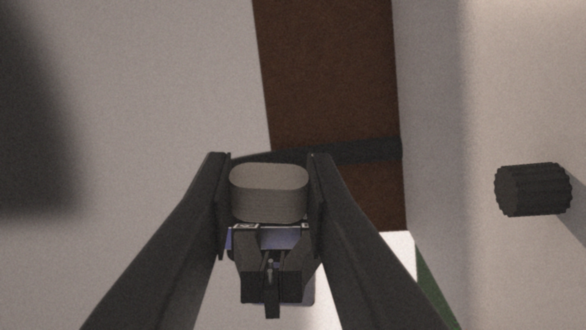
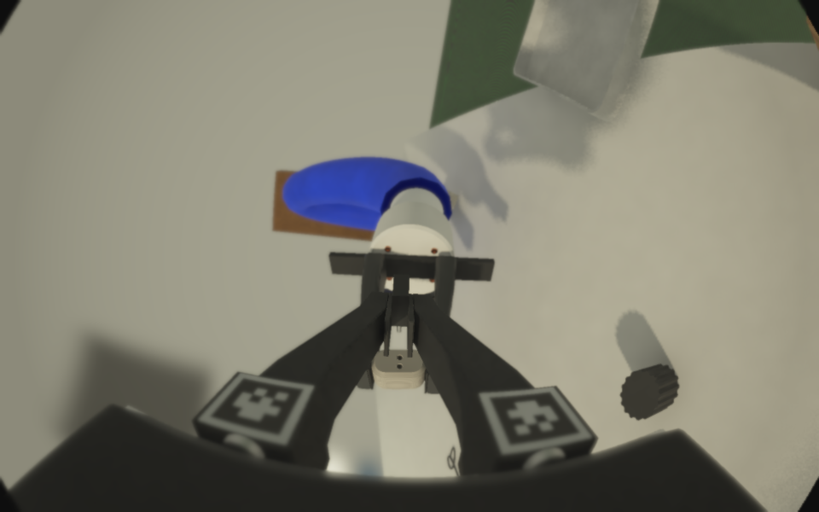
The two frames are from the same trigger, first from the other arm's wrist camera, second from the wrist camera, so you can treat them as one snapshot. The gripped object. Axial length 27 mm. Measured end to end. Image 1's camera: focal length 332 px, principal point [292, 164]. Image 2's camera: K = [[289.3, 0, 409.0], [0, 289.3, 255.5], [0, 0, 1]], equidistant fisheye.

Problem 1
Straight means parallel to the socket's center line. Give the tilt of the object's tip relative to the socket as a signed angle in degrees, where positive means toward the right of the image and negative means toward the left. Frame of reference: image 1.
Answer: -3°
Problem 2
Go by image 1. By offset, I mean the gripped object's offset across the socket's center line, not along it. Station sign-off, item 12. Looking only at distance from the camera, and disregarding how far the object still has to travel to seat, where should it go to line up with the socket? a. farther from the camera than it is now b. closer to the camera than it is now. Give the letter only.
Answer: a
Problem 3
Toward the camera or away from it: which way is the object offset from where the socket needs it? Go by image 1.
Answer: Toward
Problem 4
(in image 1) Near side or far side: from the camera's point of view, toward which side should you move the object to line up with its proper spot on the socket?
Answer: Far side
